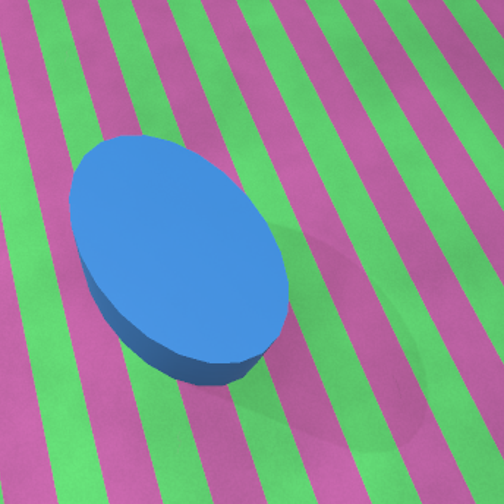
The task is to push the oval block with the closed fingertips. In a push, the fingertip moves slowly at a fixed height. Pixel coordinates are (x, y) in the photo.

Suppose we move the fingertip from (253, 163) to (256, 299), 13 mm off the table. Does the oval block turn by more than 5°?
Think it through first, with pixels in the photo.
In the photo, it goes mostly down.
The center of mass is at (172, 260).
The push's line passes right of the center of mass.
Pushing down, right of the center of mass, turns it clockwise.
Answer: Yes.
